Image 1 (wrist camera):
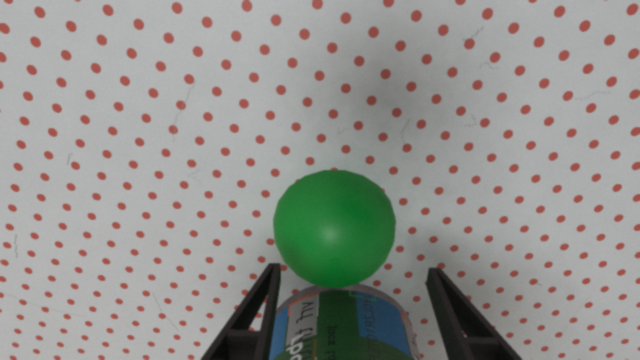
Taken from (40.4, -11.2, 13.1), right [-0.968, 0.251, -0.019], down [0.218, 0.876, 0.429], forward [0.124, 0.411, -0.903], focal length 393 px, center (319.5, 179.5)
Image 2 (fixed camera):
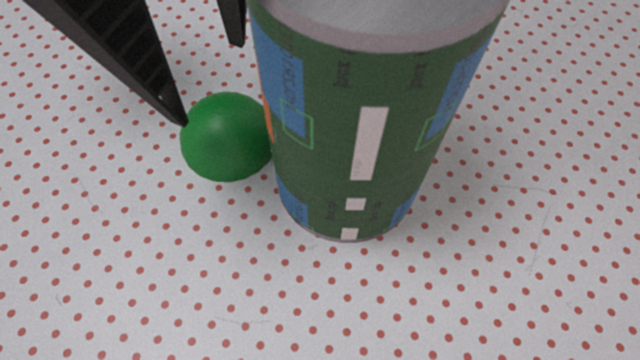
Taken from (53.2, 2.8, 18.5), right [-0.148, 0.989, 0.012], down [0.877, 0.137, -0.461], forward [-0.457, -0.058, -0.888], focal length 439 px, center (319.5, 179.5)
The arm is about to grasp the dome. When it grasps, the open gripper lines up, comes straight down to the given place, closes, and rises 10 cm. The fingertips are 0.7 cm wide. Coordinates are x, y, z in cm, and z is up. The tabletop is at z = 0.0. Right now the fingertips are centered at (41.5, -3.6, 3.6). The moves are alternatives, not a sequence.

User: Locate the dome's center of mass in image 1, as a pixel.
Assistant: (334, 237)

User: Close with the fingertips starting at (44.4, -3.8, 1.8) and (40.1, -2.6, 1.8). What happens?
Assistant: It slips out of the fingers as they lift.

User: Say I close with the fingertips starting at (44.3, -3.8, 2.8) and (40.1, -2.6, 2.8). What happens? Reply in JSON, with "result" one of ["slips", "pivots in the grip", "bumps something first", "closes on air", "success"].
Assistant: {"result": "closes on air"}
